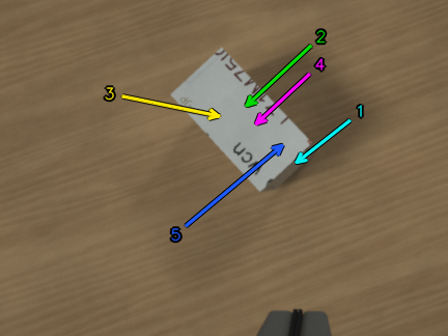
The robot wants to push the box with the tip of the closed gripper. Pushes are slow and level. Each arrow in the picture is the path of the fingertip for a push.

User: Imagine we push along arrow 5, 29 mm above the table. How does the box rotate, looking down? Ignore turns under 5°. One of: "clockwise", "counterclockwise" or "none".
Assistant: counterclockwise
